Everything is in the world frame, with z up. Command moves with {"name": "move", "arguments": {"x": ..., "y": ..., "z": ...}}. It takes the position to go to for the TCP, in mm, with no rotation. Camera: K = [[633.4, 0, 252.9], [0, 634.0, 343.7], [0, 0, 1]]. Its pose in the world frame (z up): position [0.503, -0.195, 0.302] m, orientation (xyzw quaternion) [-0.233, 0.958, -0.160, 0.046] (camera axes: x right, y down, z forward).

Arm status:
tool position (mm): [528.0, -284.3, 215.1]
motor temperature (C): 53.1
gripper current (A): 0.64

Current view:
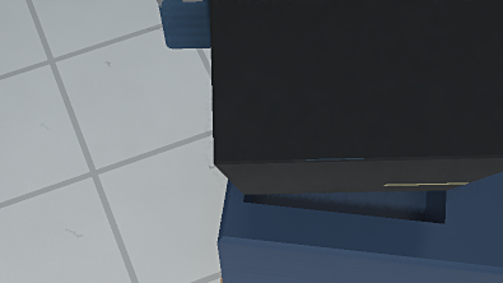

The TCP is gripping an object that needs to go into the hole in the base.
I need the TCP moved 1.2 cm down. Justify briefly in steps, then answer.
Now at [528.0, -284.3, 215.1]
Move by [0.0, 0.0, -12.0]
x: 528.0 + 0.0 = 528.0
y: -284.3 + 0.0 = -284.3
z: 215.1 - 12.0 = 203.1
Answer: {"name": "move", "arguments": {"x": 528.0, "y": -284.3, "z": 203.1}}

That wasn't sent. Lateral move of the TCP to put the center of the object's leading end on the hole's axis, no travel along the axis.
{"name": "move", "arguments": {"x": 525.5, "y": -289.9, "z": 215.1}}
